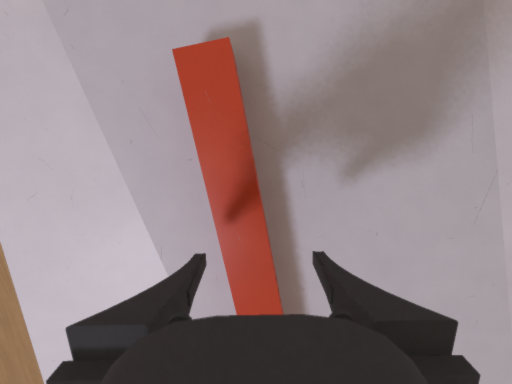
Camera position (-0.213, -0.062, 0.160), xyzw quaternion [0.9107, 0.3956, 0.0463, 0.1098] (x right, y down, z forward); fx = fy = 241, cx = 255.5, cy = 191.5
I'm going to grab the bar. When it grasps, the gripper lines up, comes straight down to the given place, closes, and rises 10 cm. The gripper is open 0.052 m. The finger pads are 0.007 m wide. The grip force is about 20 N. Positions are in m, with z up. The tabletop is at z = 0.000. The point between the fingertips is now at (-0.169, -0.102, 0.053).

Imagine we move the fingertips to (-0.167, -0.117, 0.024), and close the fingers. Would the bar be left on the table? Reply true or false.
false

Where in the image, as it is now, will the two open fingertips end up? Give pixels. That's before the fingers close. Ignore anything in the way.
(200, 252) and (284, 250)
